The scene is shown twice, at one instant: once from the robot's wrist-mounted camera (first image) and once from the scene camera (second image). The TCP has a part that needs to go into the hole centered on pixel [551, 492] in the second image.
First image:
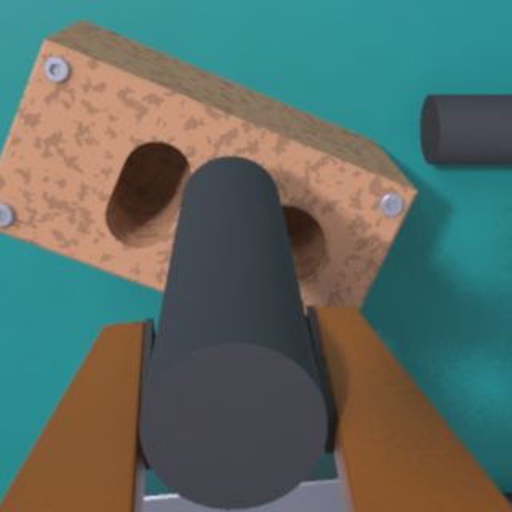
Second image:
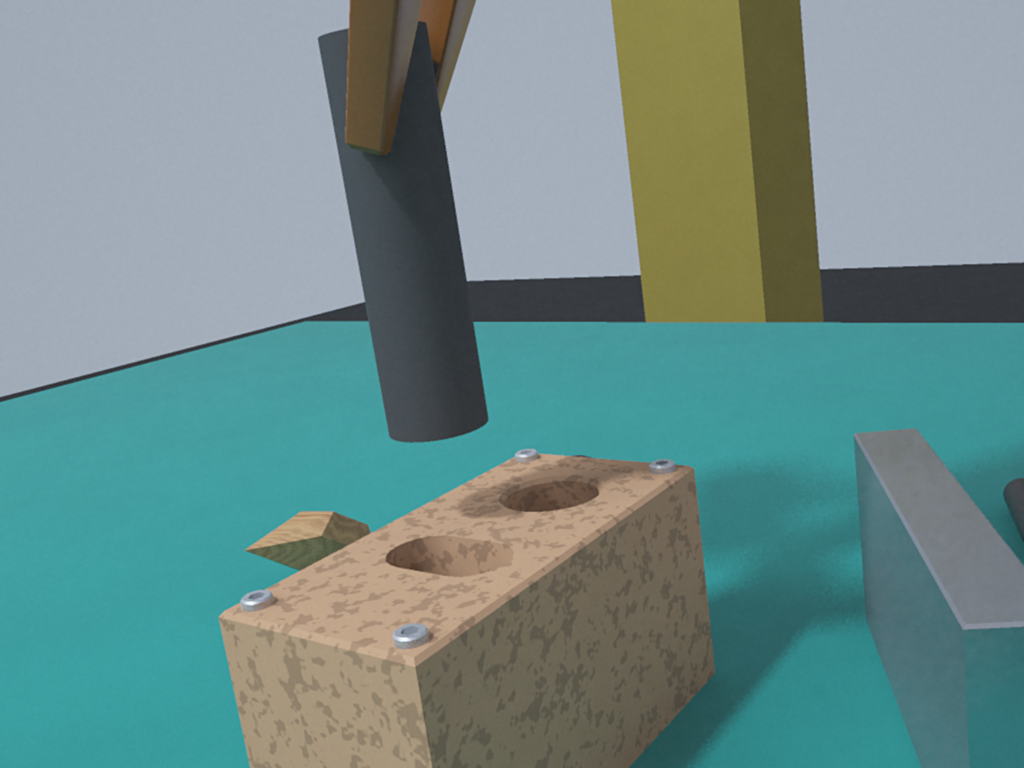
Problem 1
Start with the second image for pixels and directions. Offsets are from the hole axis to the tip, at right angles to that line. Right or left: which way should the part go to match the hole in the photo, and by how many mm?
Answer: Right, 23.1 mm
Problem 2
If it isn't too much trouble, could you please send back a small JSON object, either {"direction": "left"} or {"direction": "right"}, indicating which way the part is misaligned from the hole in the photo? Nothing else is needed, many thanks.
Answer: {"direction": "left"}
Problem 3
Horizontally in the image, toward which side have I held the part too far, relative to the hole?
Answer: The left.
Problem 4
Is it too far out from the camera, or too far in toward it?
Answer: Too far in toward the camera, 8.1 mm.
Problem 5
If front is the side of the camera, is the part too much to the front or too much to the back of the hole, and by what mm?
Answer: Too much to the front, 8.1 mm.
